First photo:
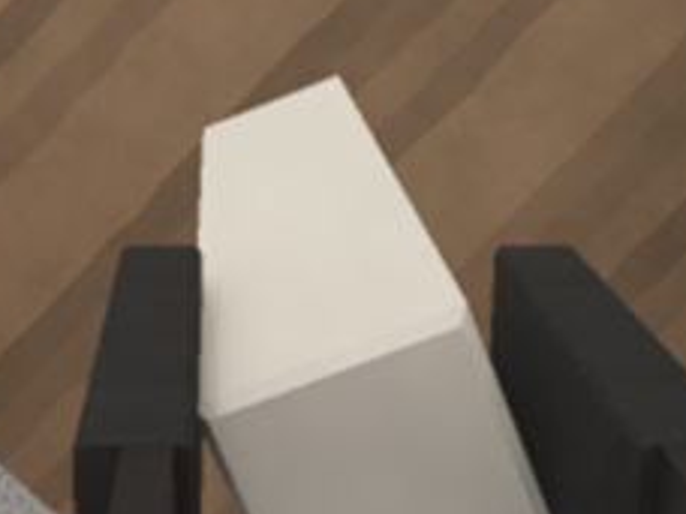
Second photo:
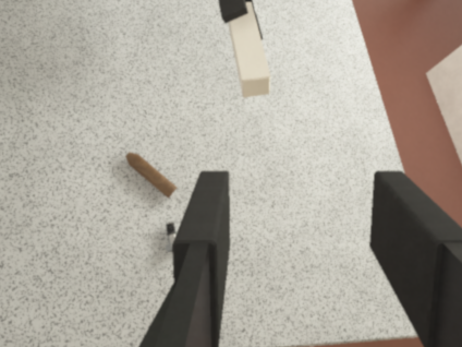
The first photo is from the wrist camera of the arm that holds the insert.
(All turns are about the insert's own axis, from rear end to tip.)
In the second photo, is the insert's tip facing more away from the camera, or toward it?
toward

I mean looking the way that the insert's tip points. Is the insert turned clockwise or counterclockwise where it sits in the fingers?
counterclockwise

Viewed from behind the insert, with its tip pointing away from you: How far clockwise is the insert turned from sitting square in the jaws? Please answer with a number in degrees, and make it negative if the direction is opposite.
-22

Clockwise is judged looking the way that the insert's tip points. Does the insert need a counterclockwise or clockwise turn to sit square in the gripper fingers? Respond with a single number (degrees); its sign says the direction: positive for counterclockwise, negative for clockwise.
-22
